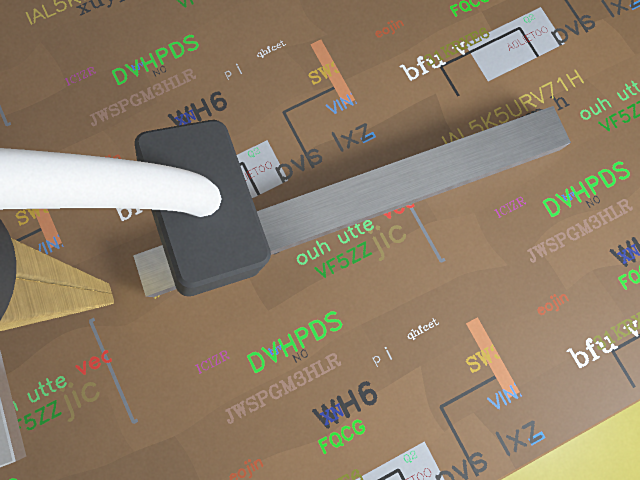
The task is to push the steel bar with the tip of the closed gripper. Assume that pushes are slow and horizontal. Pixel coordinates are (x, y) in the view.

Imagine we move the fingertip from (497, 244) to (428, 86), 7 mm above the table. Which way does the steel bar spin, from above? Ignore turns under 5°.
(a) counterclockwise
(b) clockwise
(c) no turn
a
